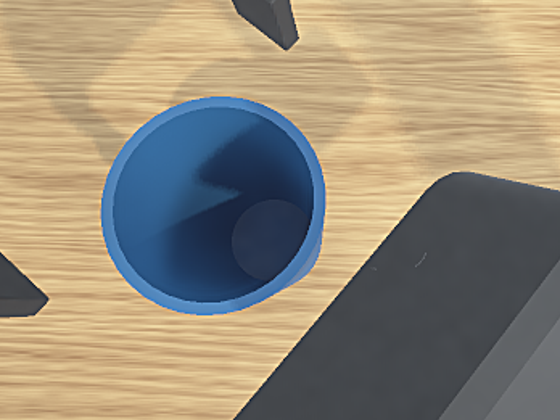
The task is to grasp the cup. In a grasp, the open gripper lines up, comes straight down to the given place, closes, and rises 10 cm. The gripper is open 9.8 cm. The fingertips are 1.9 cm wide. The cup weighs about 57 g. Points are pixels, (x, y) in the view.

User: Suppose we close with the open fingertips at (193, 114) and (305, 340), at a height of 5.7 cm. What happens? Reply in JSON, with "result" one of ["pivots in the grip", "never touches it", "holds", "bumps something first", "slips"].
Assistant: {"result": "holds"}
